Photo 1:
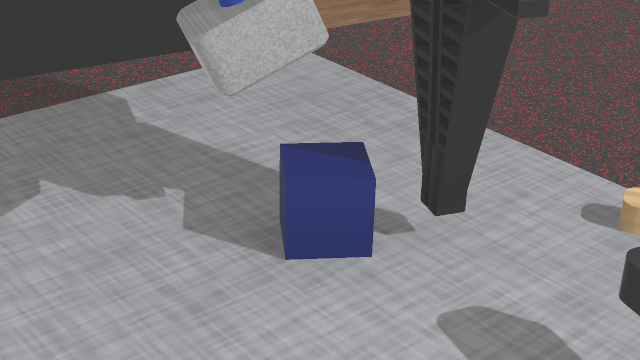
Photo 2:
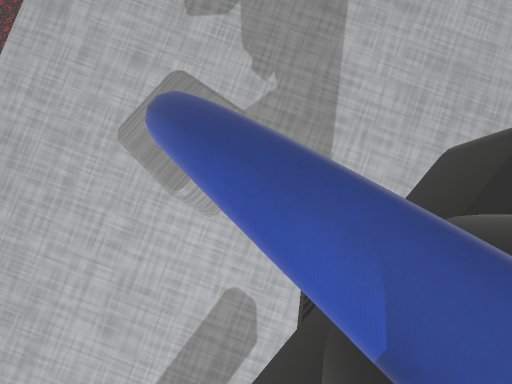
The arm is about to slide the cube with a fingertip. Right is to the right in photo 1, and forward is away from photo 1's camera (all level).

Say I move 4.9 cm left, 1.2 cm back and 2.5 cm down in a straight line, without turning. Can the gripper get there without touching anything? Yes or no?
No
